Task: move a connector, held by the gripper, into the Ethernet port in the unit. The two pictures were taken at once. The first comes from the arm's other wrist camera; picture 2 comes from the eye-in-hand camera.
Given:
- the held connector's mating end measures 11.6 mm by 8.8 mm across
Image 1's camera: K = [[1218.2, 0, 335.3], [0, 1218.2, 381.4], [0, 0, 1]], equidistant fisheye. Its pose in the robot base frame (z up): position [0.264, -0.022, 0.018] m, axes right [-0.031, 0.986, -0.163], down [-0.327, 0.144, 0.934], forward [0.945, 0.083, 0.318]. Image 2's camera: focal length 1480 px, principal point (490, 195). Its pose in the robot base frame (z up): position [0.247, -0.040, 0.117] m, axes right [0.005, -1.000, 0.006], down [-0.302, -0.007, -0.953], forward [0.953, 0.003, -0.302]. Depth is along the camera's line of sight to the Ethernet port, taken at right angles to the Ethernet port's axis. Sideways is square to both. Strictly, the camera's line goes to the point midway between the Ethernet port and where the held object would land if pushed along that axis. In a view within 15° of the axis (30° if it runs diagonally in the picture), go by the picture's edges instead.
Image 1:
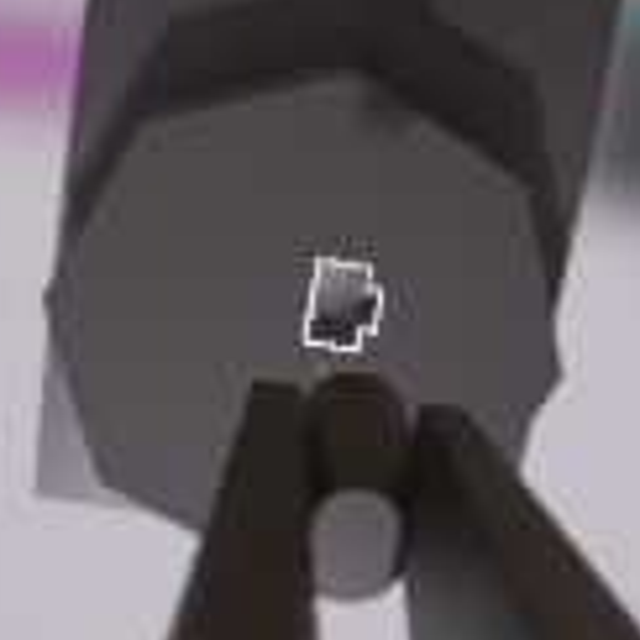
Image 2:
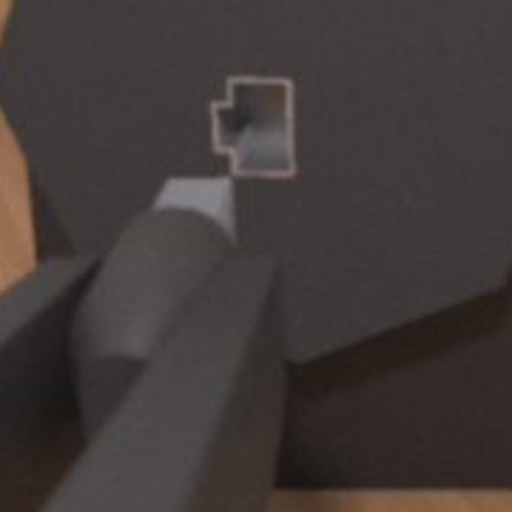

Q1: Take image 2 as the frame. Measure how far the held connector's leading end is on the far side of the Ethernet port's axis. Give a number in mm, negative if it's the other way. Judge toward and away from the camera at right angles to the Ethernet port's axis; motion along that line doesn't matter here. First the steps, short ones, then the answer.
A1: Image 2: tip at (204, 228), Ethernet port at (261, 127)
Image 1: tip at (345, 404), Ethernet port at (337, 305)
Let g be the gap along the axis, d the offset away from image 2's camera, and s the offset to the right in image 2
s ≈ 0.1 mm
In image 2 it looks 12.4 mm out along the axis: 0.3 g + 0.95 d = 12.4
In image 1 it looks 11.6 mm out along the axis: 0.27 g - 0.67 d - 0.69 s = 11.6
Solving: g = 42.4 mm, d = -0.3 mm
=> -0.3
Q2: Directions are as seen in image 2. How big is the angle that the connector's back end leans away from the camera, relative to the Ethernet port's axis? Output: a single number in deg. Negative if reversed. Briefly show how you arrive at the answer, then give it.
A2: Tip at (204, 228)
30 mm back along its center line: (150, 354)
If it were straight, that would be at (140, 340)
The difference has a component of 8.0 px farther from the camera
At about 10.39 px/mm, that's 8.0 / 10.39 = 0.8 mm
Its back end leans asin(0.8 / 30) = 2° that way, so its tip points closer to the camera
=> 2
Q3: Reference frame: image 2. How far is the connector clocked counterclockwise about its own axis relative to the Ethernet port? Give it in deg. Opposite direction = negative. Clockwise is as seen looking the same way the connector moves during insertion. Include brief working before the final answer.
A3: Across its tip, its midline runs from (162, 229) to (245, 228)
Matched to the Ethernet port, that would run from (162, 229) to (245, 228)
So it's rolled about 0°
=> 0
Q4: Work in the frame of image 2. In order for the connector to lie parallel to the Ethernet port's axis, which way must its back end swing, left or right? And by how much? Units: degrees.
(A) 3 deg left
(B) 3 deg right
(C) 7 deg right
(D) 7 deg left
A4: A
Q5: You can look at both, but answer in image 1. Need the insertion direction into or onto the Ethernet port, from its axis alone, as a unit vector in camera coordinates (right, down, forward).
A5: [-0.03, -0.33, 0.95]
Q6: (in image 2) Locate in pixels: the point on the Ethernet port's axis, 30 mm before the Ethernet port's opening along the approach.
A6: (222, 195)
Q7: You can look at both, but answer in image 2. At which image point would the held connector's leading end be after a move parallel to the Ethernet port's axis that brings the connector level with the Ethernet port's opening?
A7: (262, 125)
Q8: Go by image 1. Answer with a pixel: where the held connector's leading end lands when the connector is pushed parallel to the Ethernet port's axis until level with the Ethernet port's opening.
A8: (336, 306)
